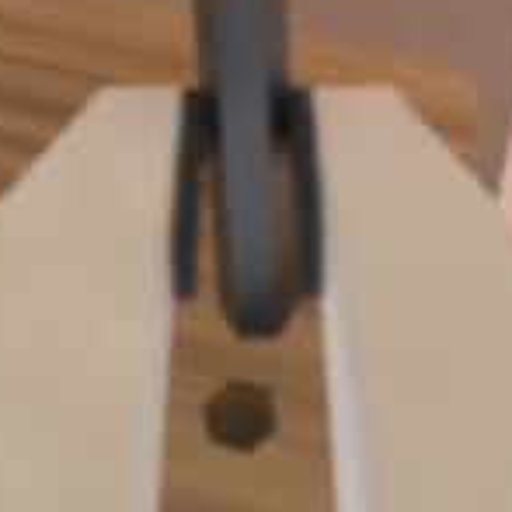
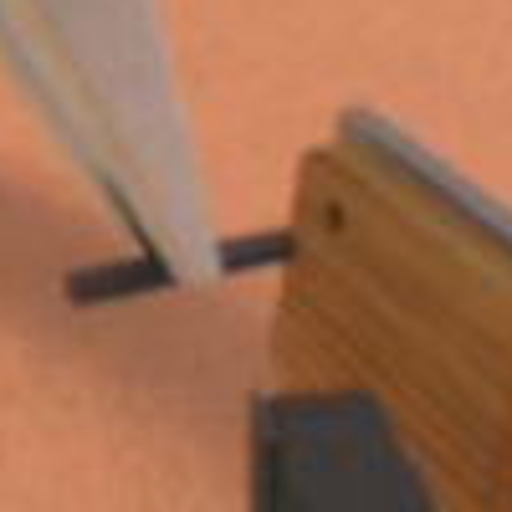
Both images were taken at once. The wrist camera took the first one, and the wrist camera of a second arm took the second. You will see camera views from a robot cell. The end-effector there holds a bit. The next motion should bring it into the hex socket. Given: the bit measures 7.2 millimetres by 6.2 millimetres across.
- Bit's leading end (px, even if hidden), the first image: (258, 312)
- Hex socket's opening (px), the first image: (240, 415)
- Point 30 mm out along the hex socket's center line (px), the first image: (232, 207)
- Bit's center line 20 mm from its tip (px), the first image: (249, 167)
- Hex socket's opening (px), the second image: (334, 215)
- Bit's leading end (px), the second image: (289, 242)
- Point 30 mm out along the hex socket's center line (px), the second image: (202, 240)
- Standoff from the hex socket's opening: 10 mm
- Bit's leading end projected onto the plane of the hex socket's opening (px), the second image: (330, 234)
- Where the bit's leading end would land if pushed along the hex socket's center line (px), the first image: (259, 372)
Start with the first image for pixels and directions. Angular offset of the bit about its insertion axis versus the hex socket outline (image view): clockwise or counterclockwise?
counterclockwise
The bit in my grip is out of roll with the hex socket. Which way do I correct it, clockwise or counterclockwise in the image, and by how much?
Clockwise, by 18°.
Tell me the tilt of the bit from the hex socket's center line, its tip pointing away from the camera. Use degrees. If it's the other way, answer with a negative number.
0
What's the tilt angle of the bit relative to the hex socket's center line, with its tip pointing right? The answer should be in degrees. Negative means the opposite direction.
1
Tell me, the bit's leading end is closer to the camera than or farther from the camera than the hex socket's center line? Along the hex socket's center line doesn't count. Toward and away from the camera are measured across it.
Farther
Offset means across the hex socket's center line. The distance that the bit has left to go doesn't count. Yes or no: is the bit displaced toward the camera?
No
